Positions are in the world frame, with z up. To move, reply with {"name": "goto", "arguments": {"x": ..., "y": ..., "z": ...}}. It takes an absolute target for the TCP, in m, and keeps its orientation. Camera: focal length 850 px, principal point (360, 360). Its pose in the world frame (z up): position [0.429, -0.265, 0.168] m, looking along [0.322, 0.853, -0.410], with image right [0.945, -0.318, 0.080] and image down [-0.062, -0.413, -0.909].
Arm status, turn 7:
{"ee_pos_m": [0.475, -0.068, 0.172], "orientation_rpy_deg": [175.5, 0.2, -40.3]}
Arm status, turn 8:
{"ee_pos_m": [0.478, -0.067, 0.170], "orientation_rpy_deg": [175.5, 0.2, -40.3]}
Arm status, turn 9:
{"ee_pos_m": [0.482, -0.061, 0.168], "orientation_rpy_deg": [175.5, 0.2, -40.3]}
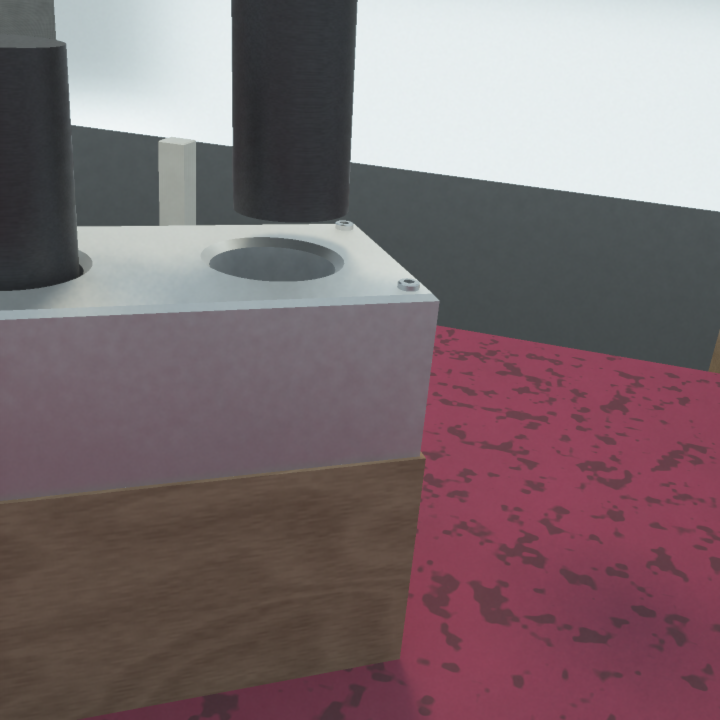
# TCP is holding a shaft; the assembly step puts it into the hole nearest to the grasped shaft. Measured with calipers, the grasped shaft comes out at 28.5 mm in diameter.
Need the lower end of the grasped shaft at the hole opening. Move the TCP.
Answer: {"name": "goto", "arguments": {"x": 0.476, "y": -0.071, "z": 0.159}}

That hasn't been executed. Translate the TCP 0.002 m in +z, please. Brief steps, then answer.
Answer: Now at [0.482, -0.061, 0.168]
Move by [0.000, 0.000, 0.002]
x: 0.482 + 0.000 = 0.482
y: -0.061 + 0.000 = -0.061
z: 0.168 + 0.002 = 0.170
=> {"name": "goto", "arguments": {"x": 0.482, "y": -0.061, "z": 0.170}}

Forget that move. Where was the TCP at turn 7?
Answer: [0.475, -0.068, 0.172]
